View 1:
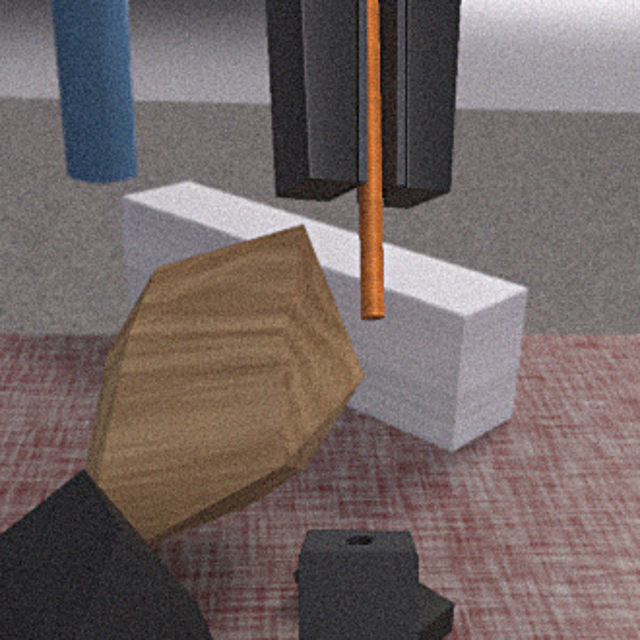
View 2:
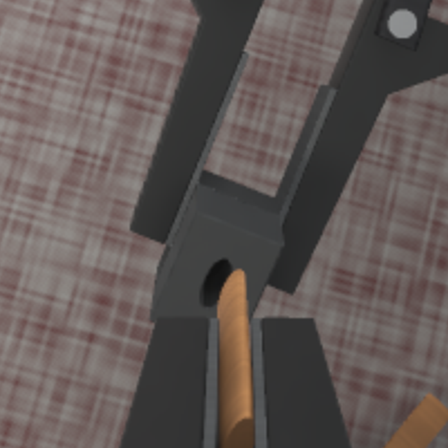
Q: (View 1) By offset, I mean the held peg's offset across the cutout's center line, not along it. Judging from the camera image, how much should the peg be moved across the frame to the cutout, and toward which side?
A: 2 mm toward the left

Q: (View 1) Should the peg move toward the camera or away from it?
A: away

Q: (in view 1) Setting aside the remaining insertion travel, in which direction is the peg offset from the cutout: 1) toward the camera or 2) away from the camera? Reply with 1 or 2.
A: 1

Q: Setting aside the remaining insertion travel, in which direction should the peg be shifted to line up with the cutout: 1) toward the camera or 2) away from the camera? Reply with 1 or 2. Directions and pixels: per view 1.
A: 2

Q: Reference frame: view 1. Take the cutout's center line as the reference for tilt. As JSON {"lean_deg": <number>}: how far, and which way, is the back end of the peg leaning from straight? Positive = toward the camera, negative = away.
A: {"lean_deg": -1.8}
